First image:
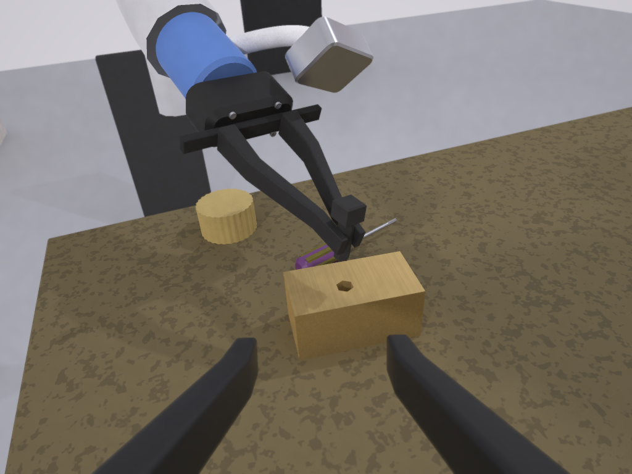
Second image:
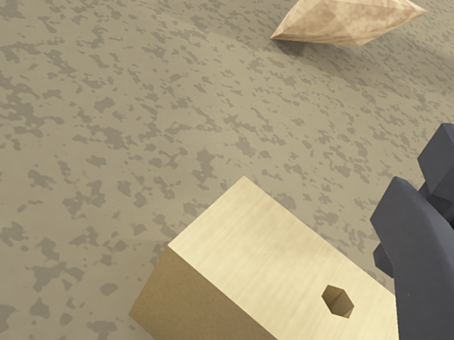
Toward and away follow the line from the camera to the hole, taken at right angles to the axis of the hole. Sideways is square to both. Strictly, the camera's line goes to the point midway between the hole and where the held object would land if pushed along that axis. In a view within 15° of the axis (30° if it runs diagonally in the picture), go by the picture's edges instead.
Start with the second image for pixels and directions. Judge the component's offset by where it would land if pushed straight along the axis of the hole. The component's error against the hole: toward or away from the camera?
Toward

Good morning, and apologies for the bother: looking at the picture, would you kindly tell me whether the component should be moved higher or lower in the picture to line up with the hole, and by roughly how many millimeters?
Higher, by 1.6 mm

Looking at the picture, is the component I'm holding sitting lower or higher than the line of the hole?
lower

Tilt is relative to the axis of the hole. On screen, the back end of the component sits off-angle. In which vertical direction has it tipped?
Up

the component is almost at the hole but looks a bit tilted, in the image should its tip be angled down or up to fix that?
its tip should be angled up.
